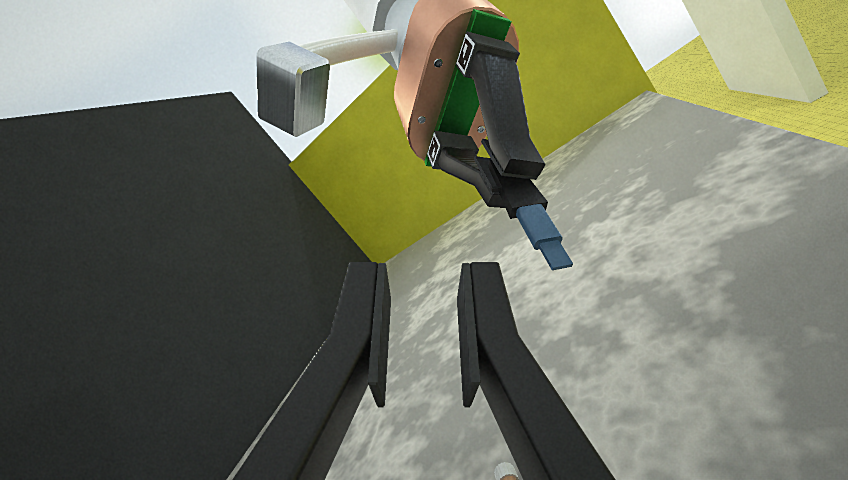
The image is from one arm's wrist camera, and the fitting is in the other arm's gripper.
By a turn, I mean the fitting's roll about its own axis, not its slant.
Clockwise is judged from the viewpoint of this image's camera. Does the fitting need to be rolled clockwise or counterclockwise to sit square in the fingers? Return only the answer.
clockwise

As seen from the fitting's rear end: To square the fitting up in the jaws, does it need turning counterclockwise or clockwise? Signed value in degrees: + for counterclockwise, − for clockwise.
18

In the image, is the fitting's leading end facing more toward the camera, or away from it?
toward
